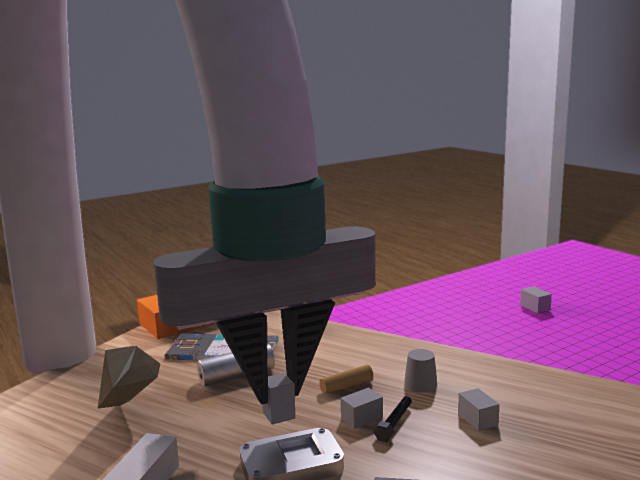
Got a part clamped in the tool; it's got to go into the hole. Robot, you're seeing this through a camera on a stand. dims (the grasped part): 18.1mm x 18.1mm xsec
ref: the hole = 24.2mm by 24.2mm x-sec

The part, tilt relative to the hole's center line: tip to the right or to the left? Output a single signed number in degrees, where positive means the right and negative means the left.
0
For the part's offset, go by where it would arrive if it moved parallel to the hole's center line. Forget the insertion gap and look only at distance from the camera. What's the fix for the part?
Move it toward the camera.
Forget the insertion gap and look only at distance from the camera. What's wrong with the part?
Too far from the camera.
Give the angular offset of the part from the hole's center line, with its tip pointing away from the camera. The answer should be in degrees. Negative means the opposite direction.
0
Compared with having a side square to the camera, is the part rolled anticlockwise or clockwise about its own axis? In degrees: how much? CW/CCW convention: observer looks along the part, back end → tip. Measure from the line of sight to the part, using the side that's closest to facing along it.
20° anticlockwise
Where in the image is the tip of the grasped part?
(279, 416)
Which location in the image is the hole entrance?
(300, 446)
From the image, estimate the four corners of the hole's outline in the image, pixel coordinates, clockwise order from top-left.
(279, 441), (311, 434), (321, 452), (288, 459)
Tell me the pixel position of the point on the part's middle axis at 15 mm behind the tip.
(278, 397)
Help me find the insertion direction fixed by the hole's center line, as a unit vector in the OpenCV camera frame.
[0.03, 0.96, 0.28]
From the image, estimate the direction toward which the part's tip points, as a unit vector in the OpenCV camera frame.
[0.03, 0.96, 0.27]
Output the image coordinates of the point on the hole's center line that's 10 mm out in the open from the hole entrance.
(299, 434)
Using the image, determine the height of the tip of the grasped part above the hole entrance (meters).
0.0152
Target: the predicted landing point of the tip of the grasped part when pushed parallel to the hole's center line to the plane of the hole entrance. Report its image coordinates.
(280, 434)
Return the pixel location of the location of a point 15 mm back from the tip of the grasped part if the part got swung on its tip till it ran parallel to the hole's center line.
(278, 397)
